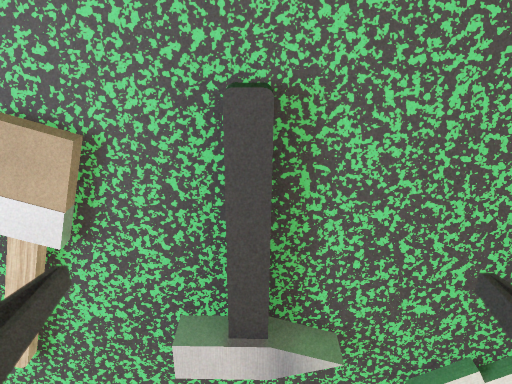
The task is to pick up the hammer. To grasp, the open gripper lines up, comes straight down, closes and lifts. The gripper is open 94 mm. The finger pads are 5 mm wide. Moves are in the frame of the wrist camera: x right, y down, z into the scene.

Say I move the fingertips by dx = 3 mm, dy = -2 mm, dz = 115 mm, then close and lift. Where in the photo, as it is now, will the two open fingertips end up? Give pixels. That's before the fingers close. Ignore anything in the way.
(181, 223) and (356, 226)

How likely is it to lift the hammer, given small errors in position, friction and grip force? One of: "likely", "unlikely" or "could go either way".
unlikely

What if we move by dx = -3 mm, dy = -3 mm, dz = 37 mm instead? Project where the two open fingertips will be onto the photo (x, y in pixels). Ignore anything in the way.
(116, 242) and (402, 246)

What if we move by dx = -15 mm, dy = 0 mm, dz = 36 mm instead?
(79, 250) and (366, 255)
